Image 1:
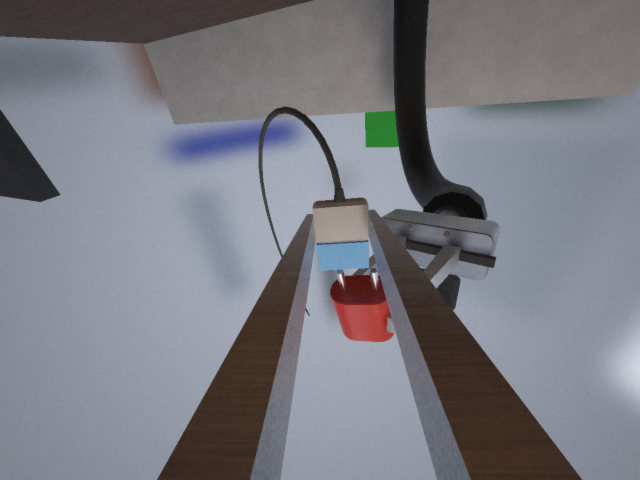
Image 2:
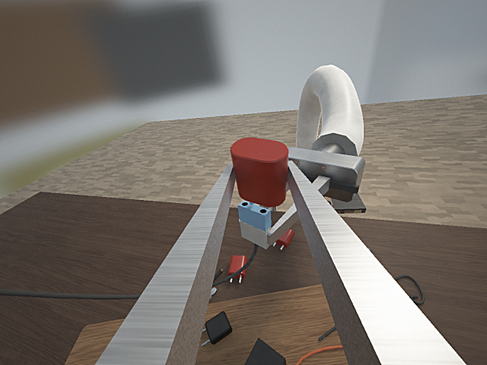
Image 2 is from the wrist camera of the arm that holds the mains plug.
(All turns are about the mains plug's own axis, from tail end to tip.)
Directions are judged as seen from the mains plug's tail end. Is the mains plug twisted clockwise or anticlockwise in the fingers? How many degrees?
25 deg clockwise

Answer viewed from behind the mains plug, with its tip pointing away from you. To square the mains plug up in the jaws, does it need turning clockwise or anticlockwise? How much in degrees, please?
25 deg anticlockwise

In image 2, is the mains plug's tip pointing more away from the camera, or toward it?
Away

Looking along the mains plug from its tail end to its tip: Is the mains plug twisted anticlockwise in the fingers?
No
